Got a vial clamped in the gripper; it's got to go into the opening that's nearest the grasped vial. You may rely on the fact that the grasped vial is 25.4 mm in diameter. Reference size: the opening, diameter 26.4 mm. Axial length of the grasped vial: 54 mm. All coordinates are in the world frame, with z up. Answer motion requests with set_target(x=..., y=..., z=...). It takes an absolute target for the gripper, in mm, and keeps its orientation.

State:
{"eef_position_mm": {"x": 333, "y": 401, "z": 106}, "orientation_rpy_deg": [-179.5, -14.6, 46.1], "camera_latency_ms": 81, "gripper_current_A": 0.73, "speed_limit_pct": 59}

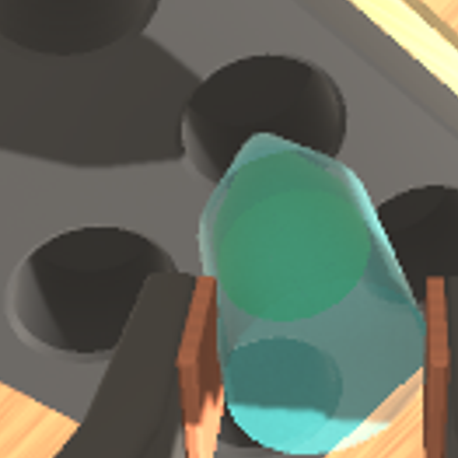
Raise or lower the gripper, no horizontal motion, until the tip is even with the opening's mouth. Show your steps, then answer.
Now at {"x": 333, "y": 401, "z": 106}
Move by {"x": 0, "y": 0, "z": -3}
x: 333 + 0 = 333
y: 401 + 0 = 401
z: 106 - 3 = 103
Final answer: set_target(x=333, y=401, z=103)
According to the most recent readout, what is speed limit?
59%
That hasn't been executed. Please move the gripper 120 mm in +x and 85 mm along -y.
set_target(x=453, y=316, z=106)
